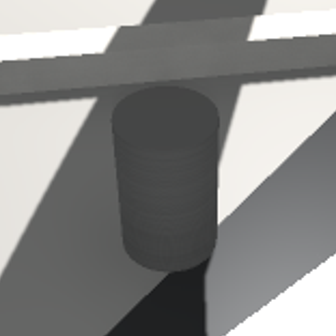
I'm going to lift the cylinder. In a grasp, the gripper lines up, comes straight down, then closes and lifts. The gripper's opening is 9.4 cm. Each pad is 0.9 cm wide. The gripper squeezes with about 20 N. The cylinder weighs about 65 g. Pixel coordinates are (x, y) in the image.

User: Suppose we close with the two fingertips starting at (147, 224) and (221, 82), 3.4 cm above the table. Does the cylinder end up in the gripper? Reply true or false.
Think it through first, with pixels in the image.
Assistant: Way in: clear.
The fingers overlap it by 2.7 cm from their tips.
Width at the pads: 3.8 cm
Once gripped, the pads press on it head-on.
Weight: about 65 g
Center of mass: (167, 180), 0.2 cm horizontally from the middle of where it's gripped
The pads can hold that.
Answer: true
